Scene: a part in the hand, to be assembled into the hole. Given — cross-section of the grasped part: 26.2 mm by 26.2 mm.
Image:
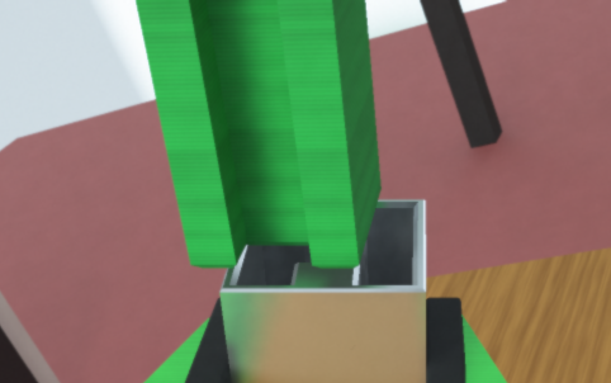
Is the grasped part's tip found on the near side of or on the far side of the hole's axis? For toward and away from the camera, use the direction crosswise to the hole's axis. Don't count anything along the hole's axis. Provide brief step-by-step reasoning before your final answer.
Tip at (292, 231), hole at (330, 240)
Gap along the axis ≈ 2.5 mm
Pushed straight in, it lands at (293, 244)
Its miss has a component of 2.0 px to the near side
Scale that way ≈ 2.88 px/mm
Offset = 2.0 / 2.88 = 0.7 mm
Answer: Near side

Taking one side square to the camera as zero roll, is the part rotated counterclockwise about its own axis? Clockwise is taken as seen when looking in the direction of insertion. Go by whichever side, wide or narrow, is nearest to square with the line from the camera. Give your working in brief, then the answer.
Across its tip, its midline runs from (220, 231) to (364, 231)
Square to the camera, that would run from (218, 240) to (364, 222)
So it's rolled about 15° clockwise
Answer: No

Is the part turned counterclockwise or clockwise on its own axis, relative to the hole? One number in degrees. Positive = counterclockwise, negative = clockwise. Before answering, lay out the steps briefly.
Across its tip, its midline runs from (220, 231) to (364, 231)
Matched to the hole, that would run from (219, 234) to (365, 227)
So it's rolled about 6° clockwise
Answer: -6
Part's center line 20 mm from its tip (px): (275, 113)
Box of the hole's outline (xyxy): [236, 203, 413, 282]
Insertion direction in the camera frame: [0.00, 0.82, 0.58]
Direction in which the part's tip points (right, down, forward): [0.05, 0.81, 0.58]
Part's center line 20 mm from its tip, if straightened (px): (282, 113)
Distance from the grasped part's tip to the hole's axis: 6.1 mm
